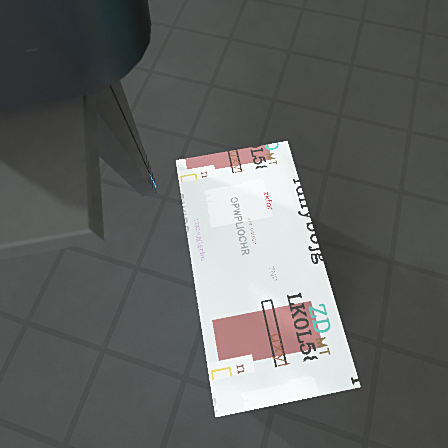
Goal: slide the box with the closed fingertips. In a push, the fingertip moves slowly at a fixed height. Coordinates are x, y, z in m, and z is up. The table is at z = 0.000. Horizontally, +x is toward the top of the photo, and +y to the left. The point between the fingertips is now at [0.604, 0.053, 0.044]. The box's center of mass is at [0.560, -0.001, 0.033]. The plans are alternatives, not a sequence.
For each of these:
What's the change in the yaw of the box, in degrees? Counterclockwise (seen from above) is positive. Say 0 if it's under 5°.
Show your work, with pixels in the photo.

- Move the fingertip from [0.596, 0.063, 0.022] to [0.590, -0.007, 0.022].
Center of mass: [252, 274]
Path: [140, 218] to [259, 227]
Looking along the push, its line passes 0.031 m left of the center of mass.
Pushing on the left turns it clockwise.
Answer: -31

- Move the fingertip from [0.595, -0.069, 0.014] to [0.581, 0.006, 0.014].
Center of mass: [252, 274]
Path: [361, 223] to [236, 246]
Looking along the push, its line passes 0.022 m right of the center of mass.
Pushing on the right turns it counterclockwise.
Answer: 19

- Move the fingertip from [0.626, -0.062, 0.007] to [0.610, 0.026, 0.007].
Center of mass: [252, 274]
Path: [339, 182] to [205, 206]
Looking along the push, its line passes 0.054 m right of the center of mass.
Pushing on the right turns it counterclockwise.
Answer: 36

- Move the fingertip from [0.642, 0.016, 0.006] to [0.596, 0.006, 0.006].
Center of mass: [252, 274]
Path: [220, 162] to [236, 226]
The line of the push goes through the center of mass.
That leaves almost no lever to turn it.
Answer: 0

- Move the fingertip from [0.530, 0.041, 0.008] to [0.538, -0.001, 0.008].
Center of mass: [252, 274]
Path: [176, 336] to [250, 322]
Looking along the push, its line passes 0.022 m right of the center of mass.
Pushing on the right turns it counterclockwise.
Answer: 12
